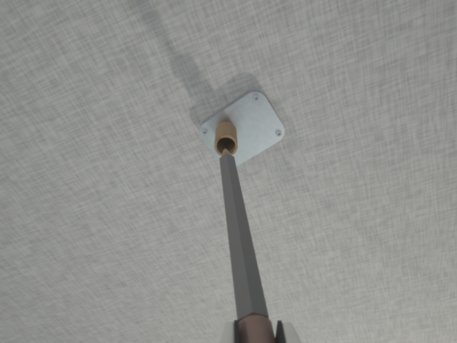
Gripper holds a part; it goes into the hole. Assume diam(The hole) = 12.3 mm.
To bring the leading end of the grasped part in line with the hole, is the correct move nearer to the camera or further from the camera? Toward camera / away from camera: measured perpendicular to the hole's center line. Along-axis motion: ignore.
nearer
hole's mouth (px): x=226, y=146
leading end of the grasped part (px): x=225, y=148
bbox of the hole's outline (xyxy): [216, 137, 235, 154]
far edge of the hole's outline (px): x=225, y=154
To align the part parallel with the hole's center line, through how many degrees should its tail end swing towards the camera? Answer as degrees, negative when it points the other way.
0
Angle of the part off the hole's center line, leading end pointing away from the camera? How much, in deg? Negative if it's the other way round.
0
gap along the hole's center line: 0.2 mm
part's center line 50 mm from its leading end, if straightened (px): x=224, y=189
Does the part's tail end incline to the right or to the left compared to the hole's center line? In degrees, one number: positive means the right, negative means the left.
+4
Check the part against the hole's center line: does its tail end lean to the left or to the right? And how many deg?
right, 4 degrees
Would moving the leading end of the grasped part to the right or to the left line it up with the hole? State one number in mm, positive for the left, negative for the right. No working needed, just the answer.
-0.6
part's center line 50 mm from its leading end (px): x=231, y=188
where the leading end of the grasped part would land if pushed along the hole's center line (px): x=225, y=147
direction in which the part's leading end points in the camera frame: [-0.08, -0.47, 0.88]
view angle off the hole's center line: 24 degrees
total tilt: 4 degrees
